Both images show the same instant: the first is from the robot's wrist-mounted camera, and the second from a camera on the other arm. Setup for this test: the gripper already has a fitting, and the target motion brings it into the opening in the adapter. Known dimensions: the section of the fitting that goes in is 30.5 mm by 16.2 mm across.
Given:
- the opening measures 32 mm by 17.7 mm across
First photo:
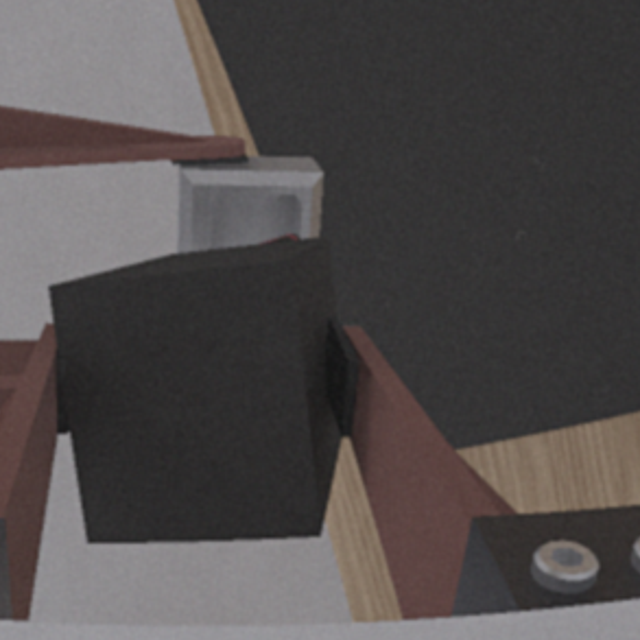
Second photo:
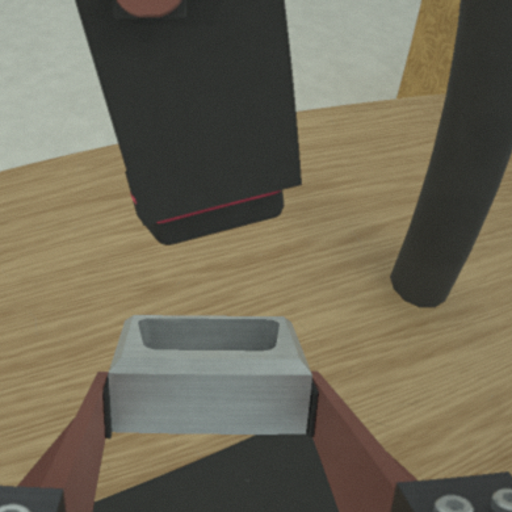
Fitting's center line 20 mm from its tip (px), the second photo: (196, 121)

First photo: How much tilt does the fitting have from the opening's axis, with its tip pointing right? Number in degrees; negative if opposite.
12

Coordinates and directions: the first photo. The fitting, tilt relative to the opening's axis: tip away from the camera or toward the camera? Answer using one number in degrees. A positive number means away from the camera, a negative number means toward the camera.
16

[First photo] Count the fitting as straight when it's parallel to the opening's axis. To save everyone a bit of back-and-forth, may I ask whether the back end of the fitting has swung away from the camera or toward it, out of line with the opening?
Toward
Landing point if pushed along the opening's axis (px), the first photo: (253, 275)
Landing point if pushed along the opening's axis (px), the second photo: (212, 333)
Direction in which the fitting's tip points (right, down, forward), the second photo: [0.20, 0.78, 0.59]
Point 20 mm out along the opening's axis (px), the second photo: (210, 243)
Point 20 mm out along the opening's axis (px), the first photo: (264, 308)
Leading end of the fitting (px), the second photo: (214, 214)
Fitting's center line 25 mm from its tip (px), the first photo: (239, 354)

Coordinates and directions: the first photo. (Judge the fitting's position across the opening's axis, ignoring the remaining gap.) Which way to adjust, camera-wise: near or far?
Near.
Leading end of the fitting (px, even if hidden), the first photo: (268, 324)
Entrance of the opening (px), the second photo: (209, 333)
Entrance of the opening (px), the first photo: (253, 271)

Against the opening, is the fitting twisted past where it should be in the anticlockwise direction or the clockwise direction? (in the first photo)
anticlockwise

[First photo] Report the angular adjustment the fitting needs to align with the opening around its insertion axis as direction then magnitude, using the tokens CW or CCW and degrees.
CW 11
